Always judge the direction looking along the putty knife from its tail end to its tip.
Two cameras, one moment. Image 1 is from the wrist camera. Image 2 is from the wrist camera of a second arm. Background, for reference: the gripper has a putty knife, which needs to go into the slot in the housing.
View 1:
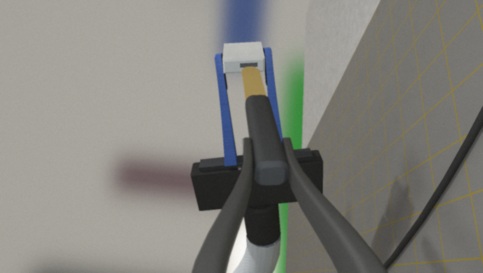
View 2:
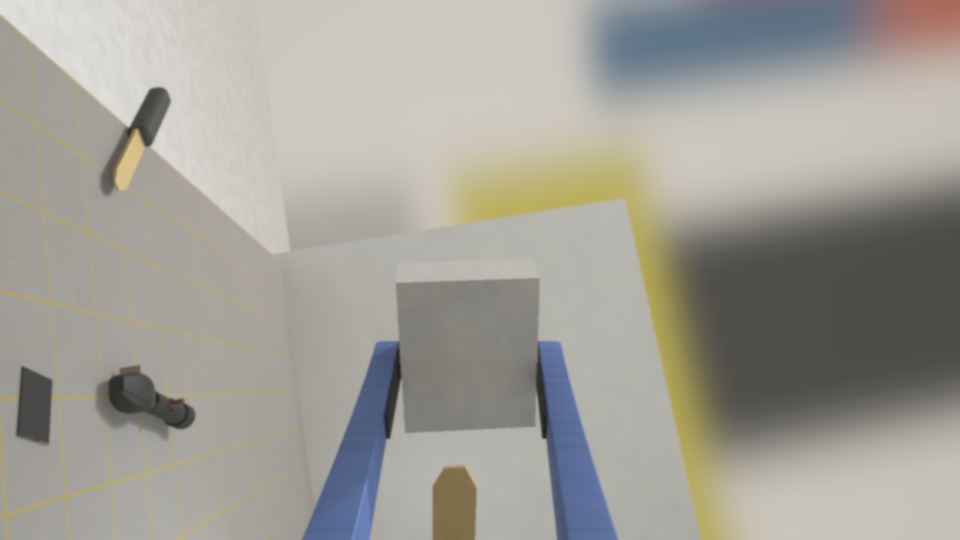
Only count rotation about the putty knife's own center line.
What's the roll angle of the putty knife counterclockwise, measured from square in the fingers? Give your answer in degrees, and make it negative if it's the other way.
0
